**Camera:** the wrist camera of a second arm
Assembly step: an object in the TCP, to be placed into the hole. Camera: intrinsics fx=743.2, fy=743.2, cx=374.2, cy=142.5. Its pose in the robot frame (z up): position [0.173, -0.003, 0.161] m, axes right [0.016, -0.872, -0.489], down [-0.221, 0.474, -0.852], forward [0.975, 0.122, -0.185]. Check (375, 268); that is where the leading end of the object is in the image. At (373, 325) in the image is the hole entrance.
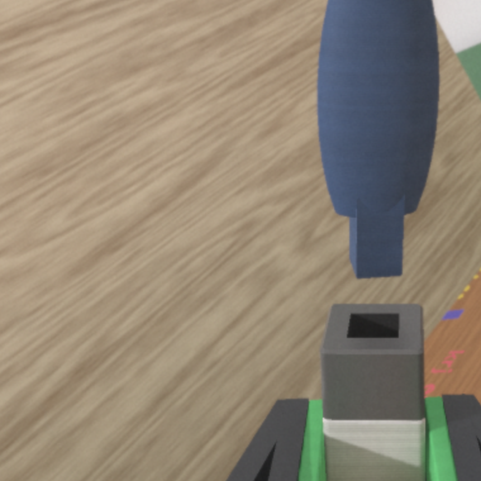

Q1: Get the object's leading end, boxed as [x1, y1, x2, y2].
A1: [349, 257, 402, 279]

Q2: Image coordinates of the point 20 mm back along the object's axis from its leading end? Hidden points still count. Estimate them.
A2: (378, 118)

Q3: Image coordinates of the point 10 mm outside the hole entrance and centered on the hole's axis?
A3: (371, 248)

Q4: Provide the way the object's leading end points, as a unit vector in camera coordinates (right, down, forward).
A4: [-0.02, 0.96, 0.27]

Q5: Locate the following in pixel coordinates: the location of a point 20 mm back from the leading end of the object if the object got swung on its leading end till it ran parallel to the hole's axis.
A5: (370, 117)

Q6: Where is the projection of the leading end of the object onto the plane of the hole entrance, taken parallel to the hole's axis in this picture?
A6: (375, 298)

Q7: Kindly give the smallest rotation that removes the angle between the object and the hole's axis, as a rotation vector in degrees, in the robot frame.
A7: [-3, 1, 0]

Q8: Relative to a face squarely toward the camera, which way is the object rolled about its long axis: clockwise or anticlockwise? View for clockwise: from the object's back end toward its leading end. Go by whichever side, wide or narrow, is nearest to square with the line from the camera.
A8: anticlockwise

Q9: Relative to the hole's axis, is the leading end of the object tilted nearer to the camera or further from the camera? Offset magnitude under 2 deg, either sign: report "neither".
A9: neither

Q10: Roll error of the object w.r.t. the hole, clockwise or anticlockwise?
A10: anticlockwise

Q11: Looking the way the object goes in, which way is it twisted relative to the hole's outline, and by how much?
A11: Counterclockwise, 13°

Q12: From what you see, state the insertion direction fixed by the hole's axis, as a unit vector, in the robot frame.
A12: [0.03, 0.47, -0.88]

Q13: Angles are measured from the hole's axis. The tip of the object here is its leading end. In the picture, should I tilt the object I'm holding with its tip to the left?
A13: No

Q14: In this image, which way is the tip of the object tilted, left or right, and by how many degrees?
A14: Left, 3 degrees

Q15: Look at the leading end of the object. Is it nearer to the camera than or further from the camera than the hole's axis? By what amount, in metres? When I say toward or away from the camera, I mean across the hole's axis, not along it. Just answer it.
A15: further, 0.0071 m

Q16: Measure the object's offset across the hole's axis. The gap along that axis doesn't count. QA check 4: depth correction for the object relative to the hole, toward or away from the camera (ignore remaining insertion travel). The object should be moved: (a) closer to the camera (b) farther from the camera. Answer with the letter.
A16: a

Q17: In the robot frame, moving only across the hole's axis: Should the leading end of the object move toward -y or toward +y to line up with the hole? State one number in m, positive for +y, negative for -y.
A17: 0.0002

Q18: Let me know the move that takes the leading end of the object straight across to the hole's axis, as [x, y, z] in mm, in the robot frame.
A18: [-7.1, 0.2, -0.1]
